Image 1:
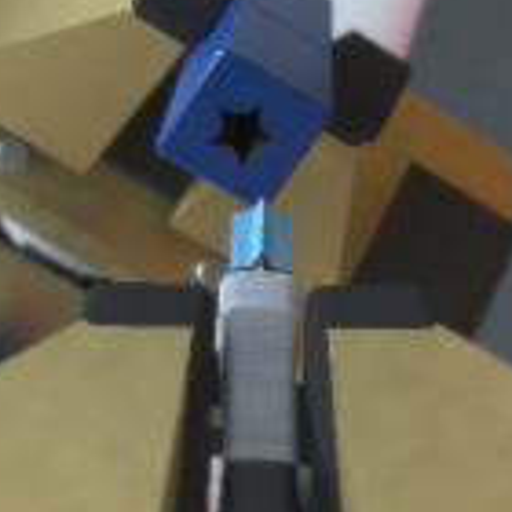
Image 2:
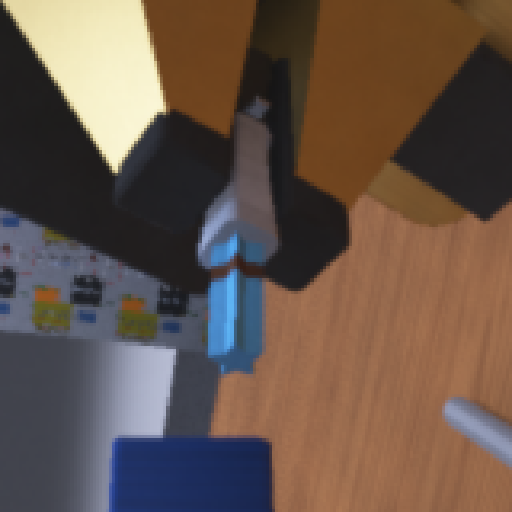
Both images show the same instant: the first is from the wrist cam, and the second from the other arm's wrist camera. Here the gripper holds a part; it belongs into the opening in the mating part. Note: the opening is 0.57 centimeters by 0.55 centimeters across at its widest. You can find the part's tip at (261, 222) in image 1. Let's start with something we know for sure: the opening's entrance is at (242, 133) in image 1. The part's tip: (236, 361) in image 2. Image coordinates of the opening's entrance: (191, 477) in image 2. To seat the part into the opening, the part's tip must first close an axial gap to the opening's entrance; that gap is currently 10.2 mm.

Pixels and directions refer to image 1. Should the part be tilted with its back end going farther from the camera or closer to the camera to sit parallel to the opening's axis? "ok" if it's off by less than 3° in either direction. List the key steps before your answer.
If it were straight, the part would be seen about 29° from end-on
It's seen about 28° from end-on
Its back end leans 29 - 28 = 1° closer to the camera, so its leading end points farther from the camera
Answer: ok
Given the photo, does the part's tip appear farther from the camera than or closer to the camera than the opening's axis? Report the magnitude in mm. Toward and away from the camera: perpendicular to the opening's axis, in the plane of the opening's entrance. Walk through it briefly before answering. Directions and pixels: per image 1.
Image 1: leading end at (261, 222), opening at (242, 133)
Image 2: leading end at (236, 361), opening at (191, 477)
Let g be the gap along the axis, d the offset away from image 1's camera, and s the offset to the right in image 1
s ≈ 2.6 mm
In image 1 it looks 6.7 mm out along the axis: 0.42 g + 0.91 d - 0.03 s = 6.7
In image 2 it looks 9.4 mm out along the axis: 0.85 g + 0.48 d - 0.22 s = 9.4
Solving: g = 10.2 mm, d = 2.8 mm
Answer: 2.8 mm farther
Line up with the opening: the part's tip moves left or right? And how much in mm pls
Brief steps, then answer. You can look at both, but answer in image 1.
Leading end at (261, 222), opening at (242, 133)
Gap along the axis ≈ 10.2 mm
Pushed straight in, it lands at (268, 166)
Its miss has a component of 30.0 px right
Scale that way ≈ 11.48 px/mm
Offset = 30.0 / 11.48 = 2.6 mm
Answer: 2.6 mm left
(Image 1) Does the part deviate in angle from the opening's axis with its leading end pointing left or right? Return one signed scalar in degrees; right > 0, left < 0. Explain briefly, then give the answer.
Leading end at (261, 222)
30 mm back along its center line: (258, 473)
If it were straight, that would be at (229, 479)
The difference has a component of 27.7 px right
At about 17.83 px/mm, that's 27.7 / 17.83 = 1.6 mm
Its back end leans asin(1.6 / 30) = 3° that way, so its leading end points left
Answer: -3
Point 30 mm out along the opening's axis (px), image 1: (206, 331)
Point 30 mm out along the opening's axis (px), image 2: (194, 209)
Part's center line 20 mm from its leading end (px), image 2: (239, 204)
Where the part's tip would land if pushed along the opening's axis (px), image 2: (238, 467)
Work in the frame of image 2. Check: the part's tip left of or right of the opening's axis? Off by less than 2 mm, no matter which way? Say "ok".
Right
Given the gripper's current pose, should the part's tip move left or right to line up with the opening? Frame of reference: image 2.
Left
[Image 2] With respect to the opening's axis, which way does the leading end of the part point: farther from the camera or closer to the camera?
Closer
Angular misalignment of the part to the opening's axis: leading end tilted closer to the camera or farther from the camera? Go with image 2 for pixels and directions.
Closer
